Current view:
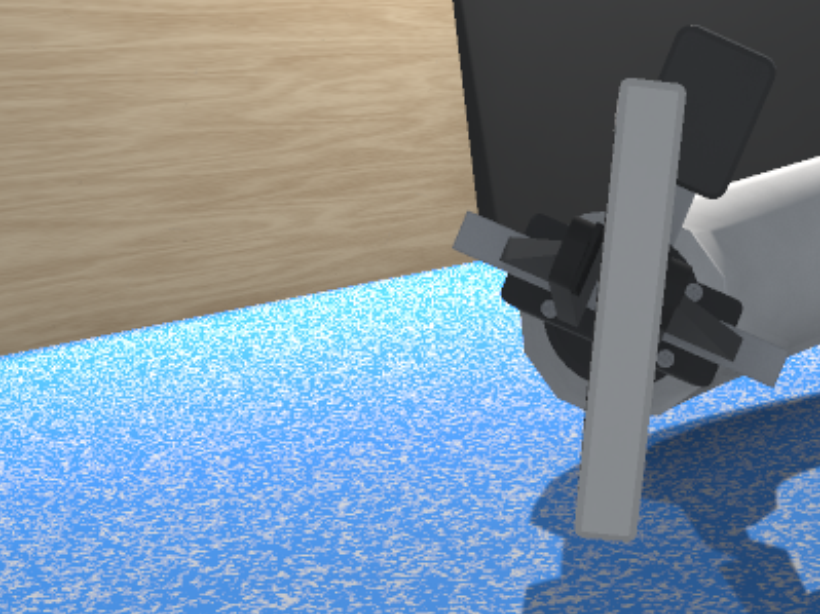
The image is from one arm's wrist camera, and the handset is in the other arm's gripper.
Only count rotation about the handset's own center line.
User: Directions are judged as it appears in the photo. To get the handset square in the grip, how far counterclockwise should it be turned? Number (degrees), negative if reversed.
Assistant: -17
